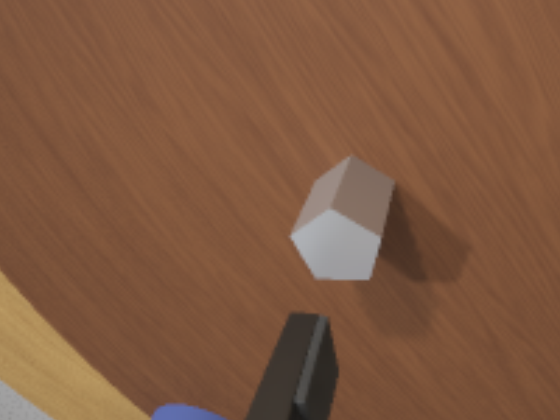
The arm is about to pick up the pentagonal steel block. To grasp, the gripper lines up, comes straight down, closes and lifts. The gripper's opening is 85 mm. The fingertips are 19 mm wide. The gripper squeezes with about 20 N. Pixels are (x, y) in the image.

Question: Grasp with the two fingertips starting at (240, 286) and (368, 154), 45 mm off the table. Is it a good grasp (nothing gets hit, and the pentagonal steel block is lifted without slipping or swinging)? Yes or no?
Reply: No
